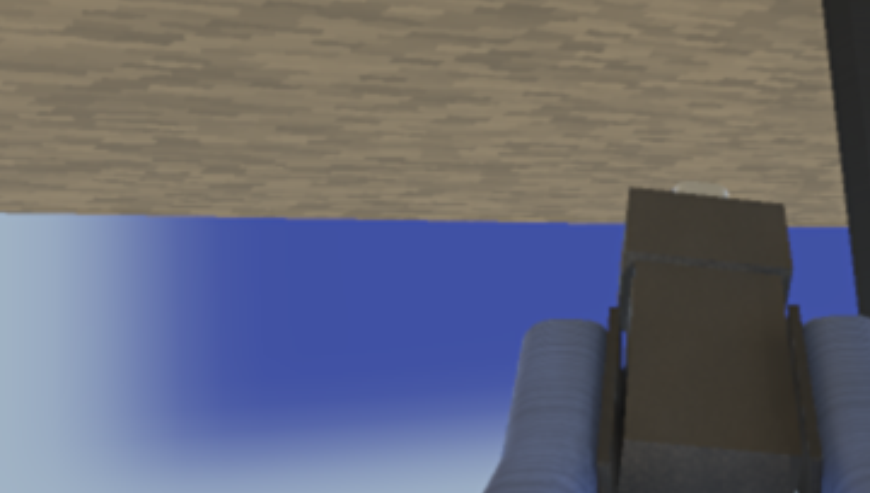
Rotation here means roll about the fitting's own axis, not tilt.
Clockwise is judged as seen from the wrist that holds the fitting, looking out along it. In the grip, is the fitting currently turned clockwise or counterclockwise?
clockwise
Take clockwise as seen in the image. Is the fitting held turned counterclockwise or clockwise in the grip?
clockwise
